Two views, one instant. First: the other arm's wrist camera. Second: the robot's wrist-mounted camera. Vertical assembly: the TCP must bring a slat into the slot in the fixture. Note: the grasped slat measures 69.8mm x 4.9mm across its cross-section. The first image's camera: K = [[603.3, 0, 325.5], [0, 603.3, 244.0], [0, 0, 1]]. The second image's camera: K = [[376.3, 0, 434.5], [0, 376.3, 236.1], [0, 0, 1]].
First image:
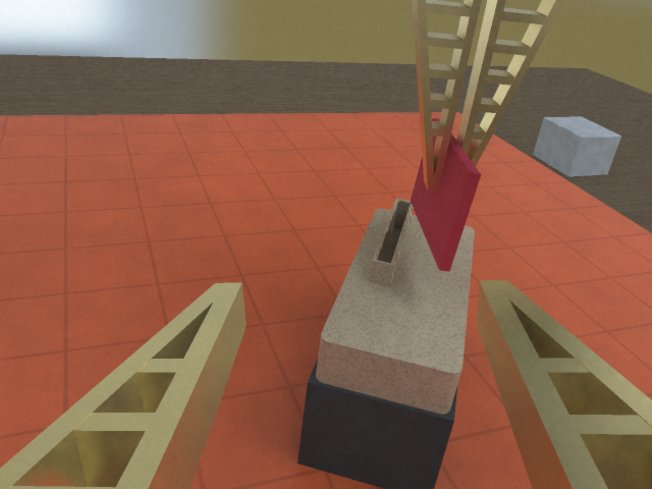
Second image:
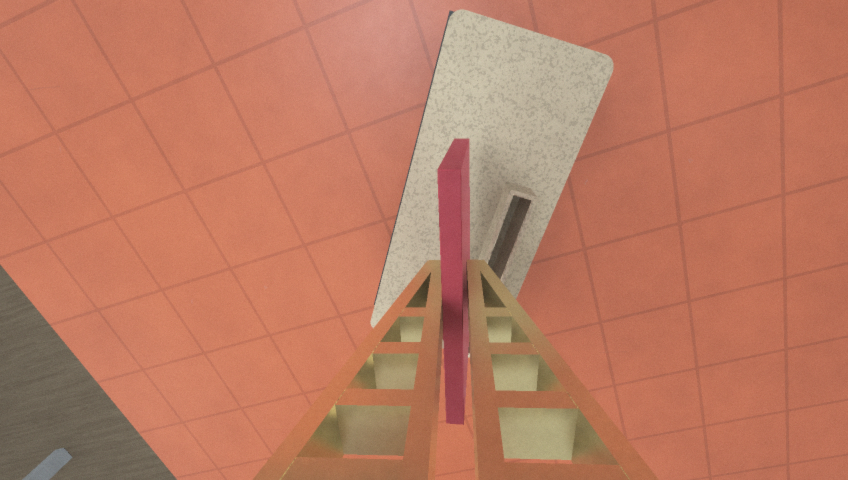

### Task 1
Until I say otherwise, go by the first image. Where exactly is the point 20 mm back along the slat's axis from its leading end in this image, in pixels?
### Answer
[438, 196]

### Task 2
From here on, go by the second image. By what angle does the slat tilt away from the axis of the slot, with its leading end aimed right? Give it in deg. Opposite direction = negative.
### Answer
3.8

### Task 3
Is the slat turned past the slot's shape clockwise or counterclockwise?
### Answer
counterclockwise

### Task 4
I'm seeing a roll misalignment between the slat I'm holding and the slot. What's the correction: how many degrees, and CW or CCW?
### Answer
17.9° CW

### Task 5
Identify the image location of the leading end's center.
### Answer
[462, 240]

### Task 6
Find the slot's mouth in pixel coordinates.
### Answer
[490, 282]

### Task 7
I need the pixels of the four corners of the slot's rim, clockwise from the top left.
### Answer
[513, 195], [531, 200], [470, 354], [455, 350]

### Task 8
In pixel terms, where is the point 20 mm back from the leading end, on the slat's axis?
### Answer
[459, 265]

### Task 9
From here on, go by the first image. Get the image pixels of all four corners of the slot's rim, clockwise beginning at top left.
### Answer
[398, 199], [410, 202], [391, 262], [376, 259]

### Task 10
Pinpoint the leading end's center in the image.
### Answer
[427, 233]

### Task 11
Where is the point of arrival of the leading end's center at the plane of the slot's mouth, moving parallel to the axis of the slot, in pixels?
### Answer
[423, 251]

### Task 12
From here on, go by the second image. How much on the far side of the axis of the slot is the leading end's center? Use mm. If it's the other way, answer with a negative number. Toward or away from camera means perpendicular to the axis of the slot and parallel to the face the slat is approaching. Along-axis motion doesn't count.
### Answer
-23.3

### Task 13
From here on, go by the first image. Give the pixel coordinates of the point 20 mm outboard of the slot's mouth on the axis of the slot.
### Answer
[401, 193]

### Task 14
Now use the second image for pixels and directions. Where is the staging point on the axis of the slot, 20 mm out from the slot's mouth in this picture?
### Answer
[495, 309]

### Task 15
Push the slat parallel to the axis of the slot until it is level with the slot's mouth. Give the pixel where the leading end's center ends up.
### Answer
[462, 229]

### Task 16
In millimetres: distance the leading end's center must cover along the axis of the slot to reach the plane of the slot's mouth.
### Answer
10.3 mm

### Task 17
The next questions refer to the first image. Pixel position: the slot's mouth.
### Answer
[395, 228]

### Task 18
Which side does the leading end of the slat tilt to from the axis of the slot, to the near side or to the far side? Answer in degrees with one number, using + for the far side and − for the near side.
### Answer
-1.5

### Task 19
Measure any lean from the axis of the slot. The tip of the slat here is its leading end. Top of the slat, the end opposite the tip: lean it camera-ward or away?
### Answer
Camera-ward
